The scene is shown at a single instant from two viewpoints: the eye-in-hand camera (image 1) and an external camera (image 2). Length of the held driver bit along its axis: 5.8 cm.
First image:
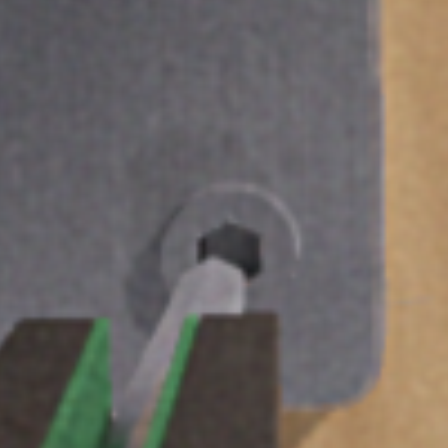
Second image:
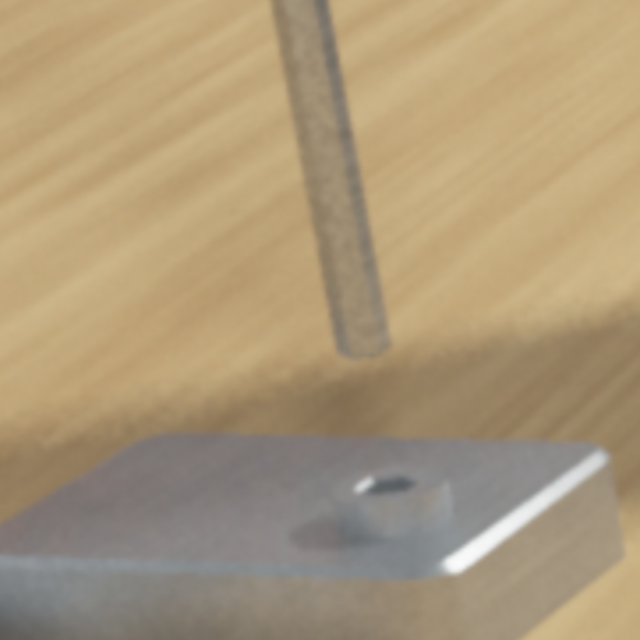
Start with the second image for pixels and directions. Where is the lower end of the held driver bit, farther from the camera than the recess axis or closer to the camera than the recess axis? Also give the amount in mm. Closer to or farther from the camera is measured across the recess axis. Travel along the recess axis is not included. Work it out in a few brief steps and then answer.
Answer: The second image: tip at [364, 351], recess at [388, 484]
The first image: tip at [213, 289], recess at [229, 256]
Let g be the gap along the axis, d the offset away from the second image's camera, and s the offset to the right in the second image
s ≈ 0.1 mm
In the second image it looks 11.1 mm out along the axis: 0.96 g + 0.29 d = 11.1
In the first image it looks -0.1 mm across the axis (right is positive): -0.82 d + 0.58 s = -0.1
Solving: g = 11.5 mm, d = 0.2 mm
So: Farther, 0.2 mm
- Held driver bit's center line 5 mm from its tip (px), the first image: [206, 305]
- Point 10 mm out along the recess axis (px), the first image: [215, 287]
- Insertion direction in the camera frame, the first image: [-0.08, -0.01, 1.00]
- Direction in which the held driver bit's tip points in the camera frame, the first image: [-0.09, -0.01, 1.00]
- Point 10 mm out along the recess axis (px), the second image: [366, 370]
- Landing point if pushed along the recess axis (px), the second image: [389, 483]
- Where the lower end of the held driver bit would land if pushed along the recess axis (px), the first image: [229, 253]
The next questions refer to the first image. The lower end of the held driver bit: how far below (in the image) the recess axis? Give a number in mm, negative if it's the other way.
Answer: -0.2
